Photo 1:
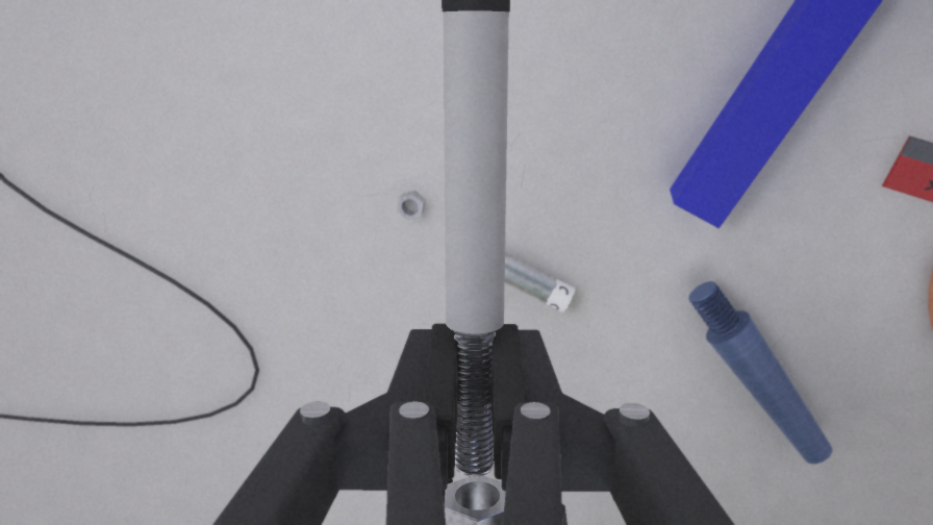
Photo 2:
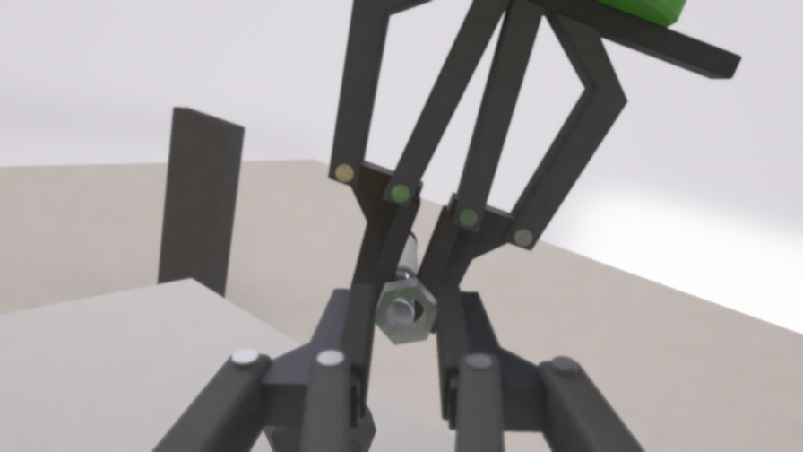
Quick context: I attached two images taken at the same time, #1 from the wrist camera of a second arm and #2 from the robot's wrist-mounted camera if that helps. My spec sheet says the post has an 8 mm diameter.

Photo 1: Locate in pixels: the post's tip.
[474, 466]
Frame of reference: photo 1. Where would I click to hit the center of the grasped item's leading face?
[477, 495]
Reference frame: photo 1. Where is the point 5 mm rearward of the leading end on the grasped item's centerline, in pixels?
[477, 516]
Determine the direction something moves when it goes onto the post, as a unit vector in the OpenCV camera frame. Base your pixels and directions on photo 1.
[0.00, -0.96, -0.28]
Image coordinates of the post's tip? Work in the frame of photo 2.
[398, 315]
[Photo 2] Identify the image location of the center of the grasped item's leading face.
[405, 306]
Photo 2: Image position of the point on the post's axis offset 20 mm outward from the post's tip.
[396, 344]
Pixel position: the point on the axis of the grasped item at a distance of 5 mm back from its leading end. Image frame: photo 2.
[405, 313]
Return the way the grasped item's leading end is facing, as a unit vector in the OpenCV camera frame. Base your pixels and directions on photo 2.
[0.01, -0.19, 0.98]
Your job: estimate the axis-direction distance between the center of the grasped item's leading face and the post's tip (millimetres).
4 mm
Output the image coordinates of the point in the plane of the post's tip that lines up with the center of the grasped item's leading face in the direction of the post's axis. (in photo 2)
[405, 301]
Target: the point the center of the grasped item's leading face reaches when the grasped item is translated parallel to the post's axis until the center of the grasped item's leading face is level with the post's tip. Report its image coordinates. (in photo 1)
[477, 477]
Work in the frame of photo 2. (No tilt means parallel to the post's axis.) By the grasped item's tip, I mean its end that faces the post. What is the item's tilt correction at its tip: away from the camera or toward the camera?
The tip needs 3° away from the camera.
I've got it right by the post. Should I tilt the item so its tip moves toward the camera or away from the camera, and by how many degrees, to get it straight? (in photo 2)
Tip away from the camera, 3°
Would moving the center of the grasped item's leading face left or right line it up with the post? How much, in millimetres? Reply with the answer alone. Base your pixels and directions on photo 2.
Left, 2 mm
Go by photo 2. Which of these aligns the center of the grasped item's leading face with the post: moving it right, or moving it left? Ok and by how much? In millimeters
Left, 2 mm
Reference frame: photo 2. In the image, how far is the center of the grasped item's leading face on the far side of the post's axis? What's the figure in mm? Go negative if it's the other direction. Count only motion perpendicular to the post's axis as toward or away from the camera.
-4
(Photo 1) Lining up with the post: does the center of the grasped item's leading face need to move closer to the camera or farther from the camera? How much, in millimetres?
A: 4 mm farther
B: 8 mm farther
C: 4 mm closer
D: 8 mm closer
A
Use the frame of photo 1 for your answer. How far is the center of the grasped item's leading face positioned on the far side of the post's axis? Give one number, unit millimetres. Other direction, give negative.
-4
